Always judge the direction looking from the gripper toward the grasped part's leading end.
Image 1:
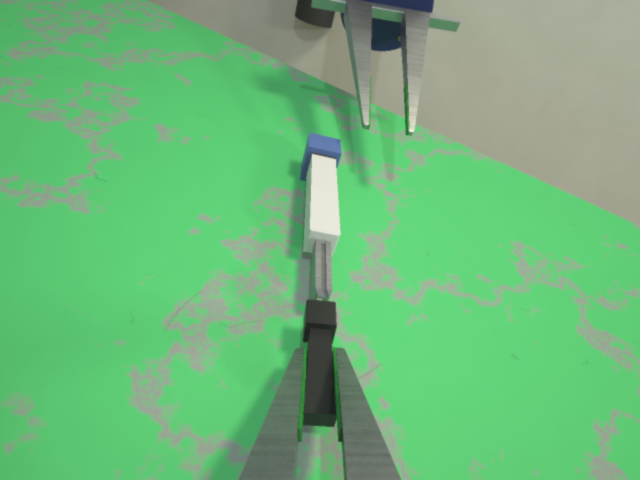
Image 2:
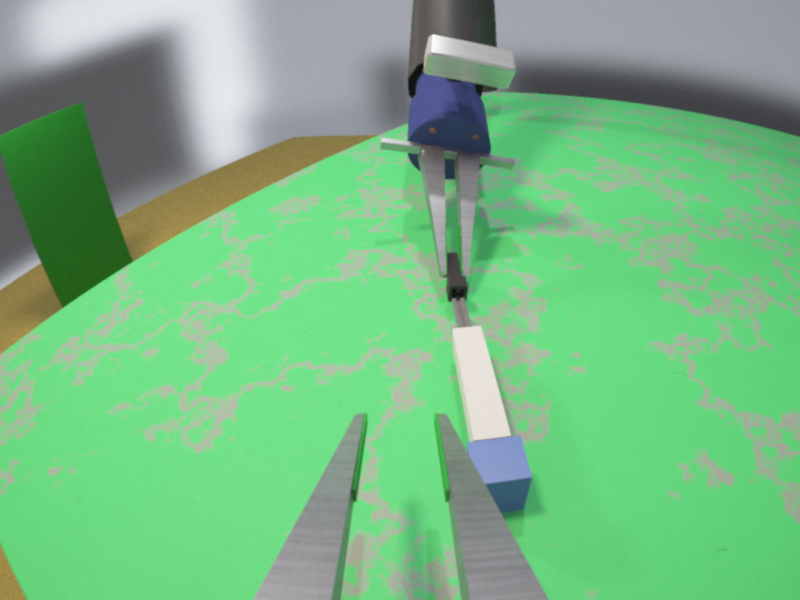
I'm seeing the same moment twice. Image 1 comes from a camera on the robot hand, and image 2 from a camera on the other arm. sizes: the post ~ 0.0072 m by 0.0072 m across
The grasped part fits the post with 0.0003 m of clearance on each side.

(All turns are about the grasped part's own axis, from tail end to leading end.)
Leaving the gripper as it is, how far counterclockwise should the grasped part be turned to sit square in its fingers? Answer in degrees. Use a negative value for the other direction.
8
